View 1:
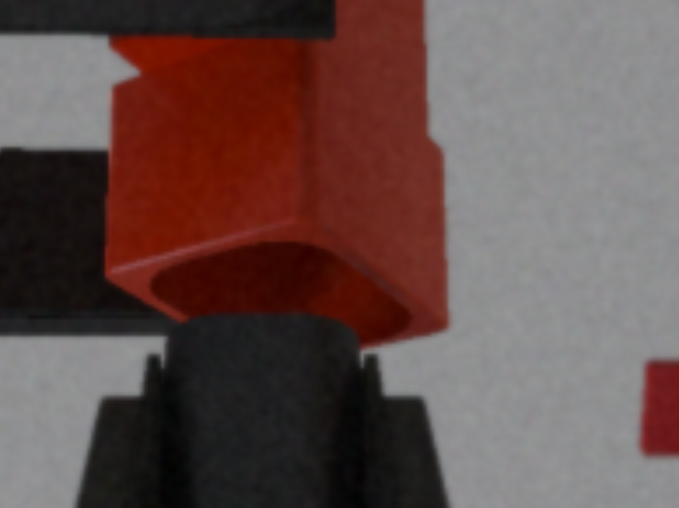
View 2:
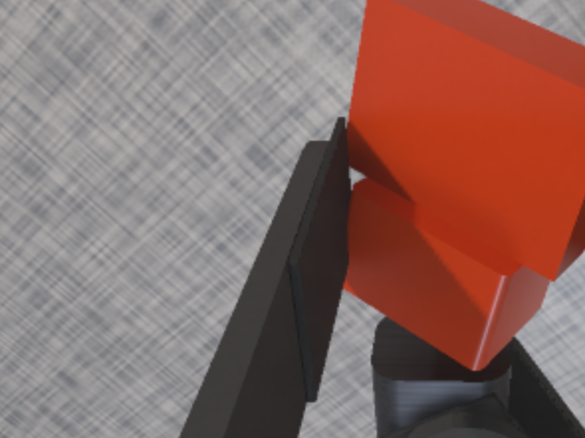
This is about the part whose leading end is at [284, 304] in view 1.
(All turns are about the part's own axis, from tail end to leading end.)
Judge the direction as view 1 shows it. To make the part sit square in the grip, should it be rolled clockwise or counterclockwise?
clockwise
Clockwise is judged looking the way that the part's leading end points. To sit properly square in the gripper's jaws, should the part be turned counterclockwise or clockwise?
counterclockwise
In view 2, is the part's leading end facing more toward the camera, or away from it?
away
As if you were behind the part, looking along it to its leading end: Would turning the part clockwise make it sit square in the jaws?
no
